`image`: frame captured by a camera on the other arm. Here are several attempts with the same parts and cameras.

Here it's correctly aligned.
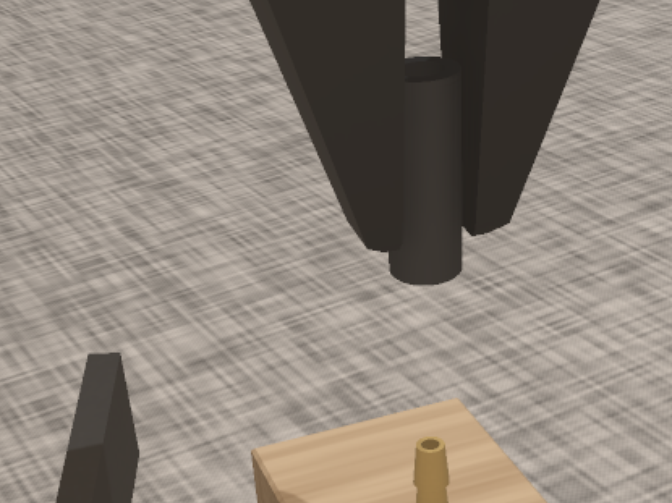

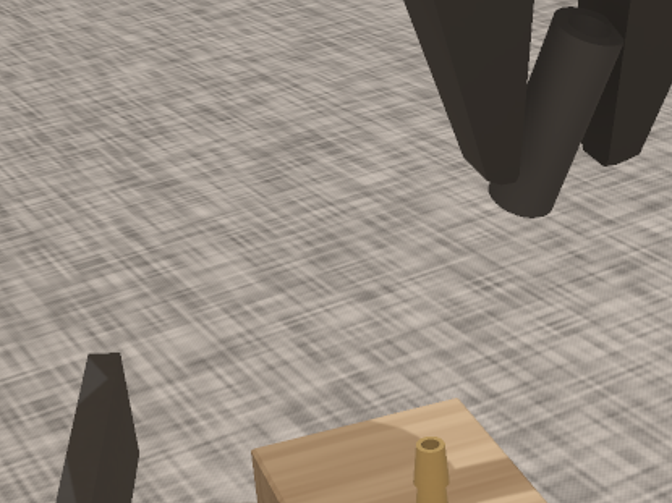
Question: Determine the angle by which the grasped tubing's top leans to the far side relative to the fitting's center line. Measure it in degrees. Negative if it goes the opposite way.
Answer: -9

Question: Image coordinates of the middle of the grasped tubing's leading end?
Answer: x=519, y=198

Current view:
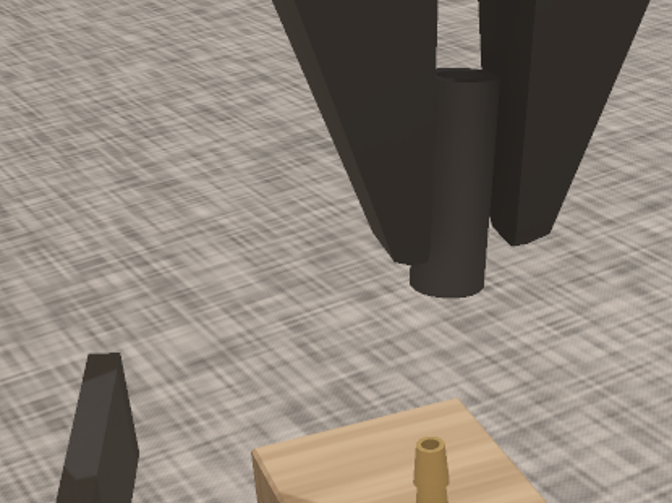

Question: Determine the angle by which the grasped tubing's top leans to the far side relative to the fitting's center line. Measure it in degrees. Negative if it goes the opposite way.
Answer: +8

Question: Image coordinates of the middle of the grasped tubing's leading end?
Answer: x=446, y=286

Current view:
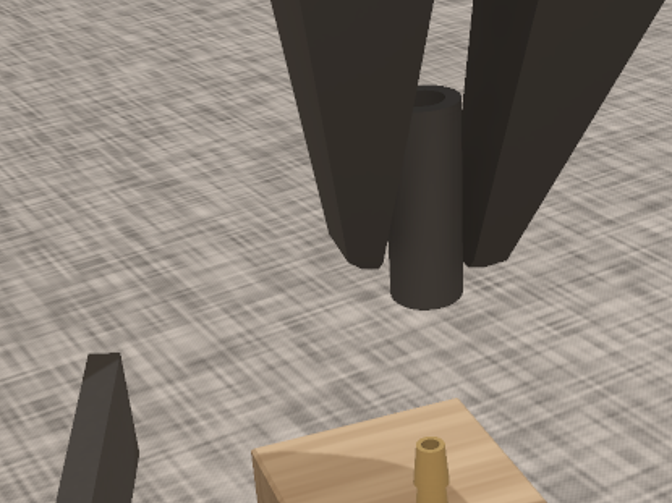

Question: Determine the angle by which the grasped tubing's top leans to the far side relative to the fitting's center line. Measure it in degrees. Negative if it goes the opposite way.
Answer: 0

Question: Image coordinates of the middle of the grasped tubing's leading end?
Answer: x=426, y=294

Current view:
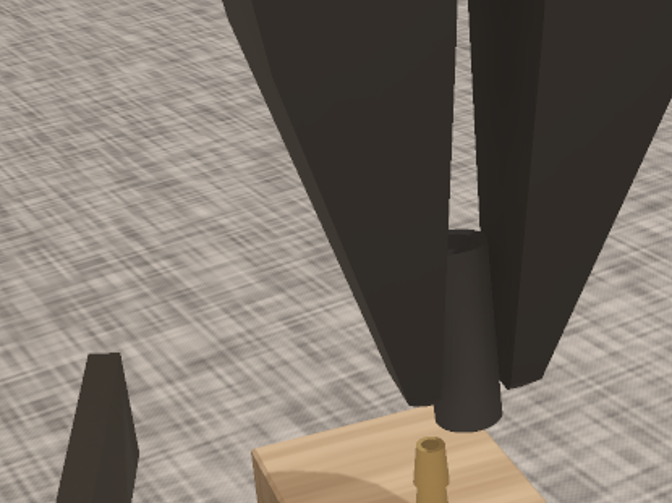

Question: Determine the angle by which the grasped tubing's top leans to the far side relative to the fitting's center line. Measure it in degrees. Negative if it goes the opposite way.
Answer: +5

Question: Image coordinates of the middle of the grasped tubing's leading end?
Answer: x=468, y=417

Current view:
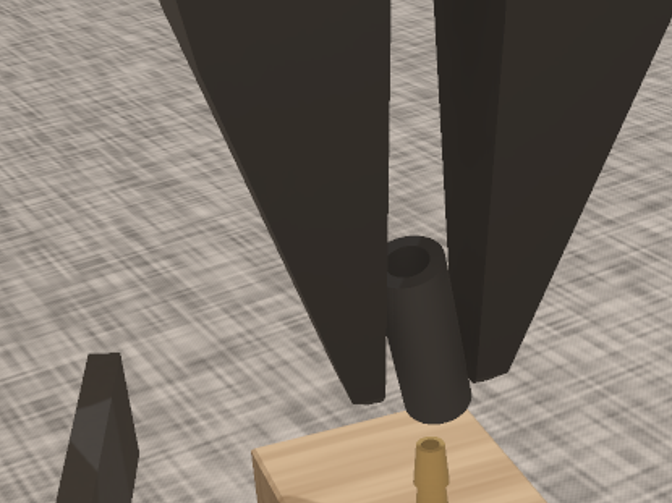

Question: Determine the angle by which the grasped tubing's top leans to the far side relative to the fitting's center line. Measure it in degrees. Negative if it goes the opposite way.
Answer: -16

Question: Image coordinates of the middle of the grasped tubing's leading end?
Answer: x=438, y=399

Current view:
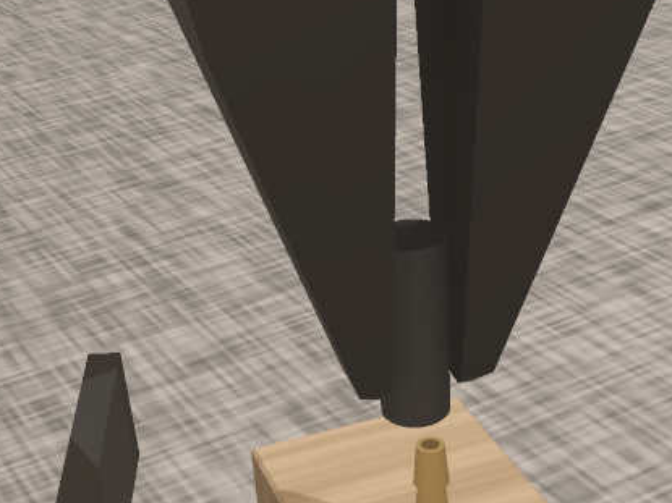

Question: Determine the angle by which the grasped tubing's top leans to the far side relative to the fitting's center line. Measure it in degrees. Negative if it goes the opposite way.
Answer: 0

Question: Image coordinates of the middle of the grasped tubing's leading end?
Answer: x=415, y=410

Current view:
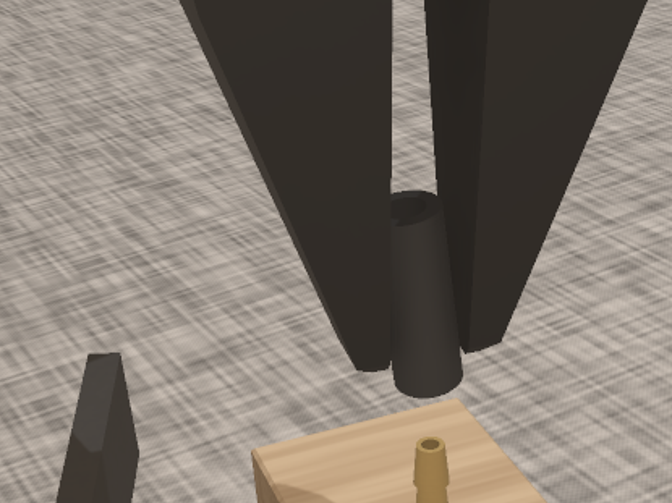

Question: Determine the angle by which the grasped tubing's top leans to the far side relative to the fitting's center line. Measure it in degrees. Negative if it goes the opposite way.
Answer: -3

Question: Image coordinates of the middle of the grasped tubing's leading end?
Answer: x=428, y=379
